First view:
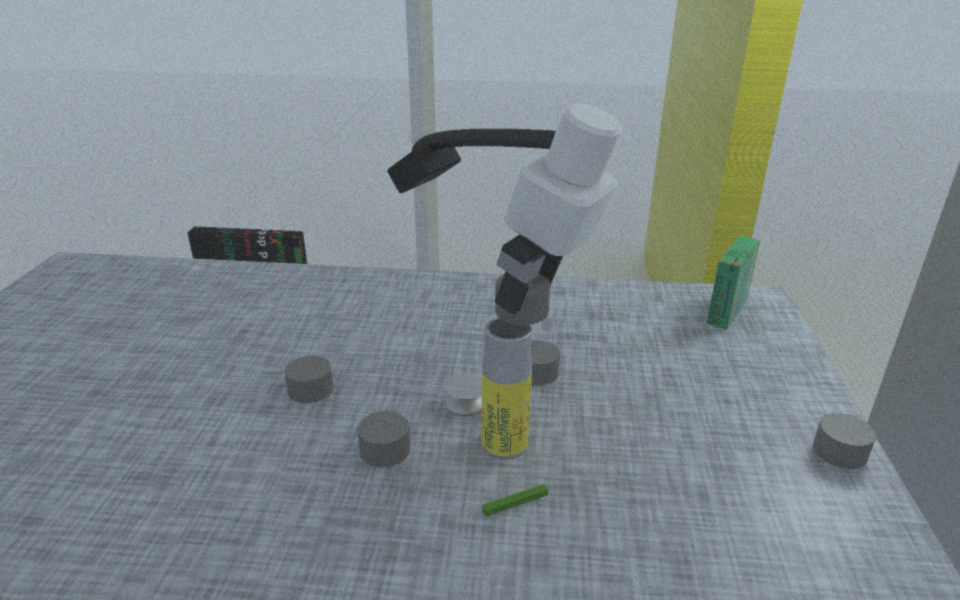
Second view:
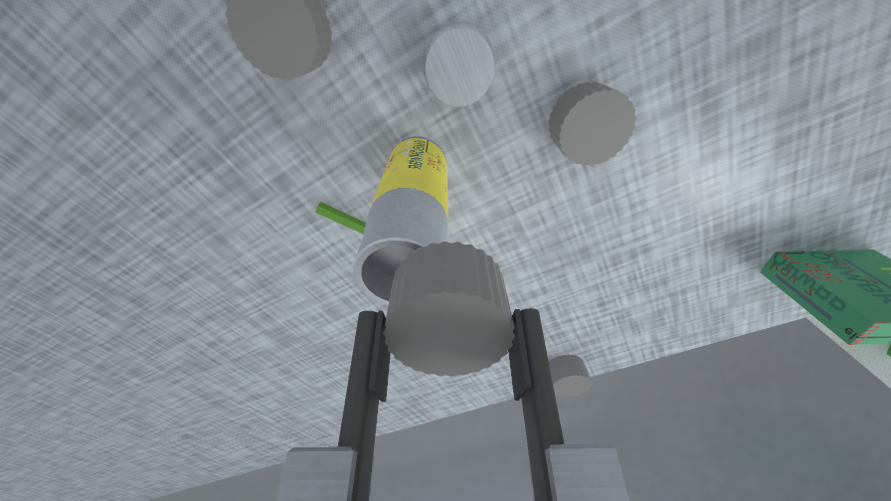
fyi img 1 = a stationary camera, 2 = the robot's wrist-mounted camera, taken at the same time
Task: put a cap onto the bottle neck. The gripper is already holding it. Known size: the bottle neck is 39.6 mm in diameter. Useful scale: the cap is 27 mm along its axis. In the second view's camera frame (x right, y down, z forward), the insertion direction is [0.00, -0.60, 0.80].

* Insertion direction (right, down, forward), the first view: [0.00, 0.87, 0.49]
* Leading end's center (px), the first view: [521, 311]
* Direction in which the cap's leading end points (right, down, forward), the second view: [0.00, -0.60, 0.80]
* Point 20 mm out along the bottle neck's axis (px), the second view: [393, 311]
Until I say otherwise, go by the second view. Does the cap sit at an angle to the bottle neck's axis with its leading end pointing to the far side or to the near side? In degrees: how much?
0°
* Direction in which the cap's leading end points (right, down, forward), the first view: [0.00, 0.87, 0.49]
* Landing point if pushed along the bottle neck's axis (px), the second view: [448, 276]
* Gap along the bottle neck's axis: 6.0 mm
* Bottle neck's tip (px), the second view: [399, 276]
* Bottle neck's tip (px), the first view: [508, 327]
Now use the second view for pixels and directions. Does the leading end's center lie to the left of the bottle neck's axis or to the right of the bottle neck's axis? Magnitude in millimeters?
Right, 21.0 mm
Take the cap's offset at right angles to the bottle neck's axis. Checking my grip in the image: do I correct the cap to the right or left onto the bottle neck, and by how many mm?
Left, 21.0 mm
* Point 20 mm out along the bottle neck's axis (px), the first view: [508, 306]
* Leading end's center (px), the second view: [448, 286]
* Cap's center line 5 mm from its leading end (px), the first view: [521, 306]
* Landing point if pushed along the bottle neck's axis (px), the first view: [521, 317]
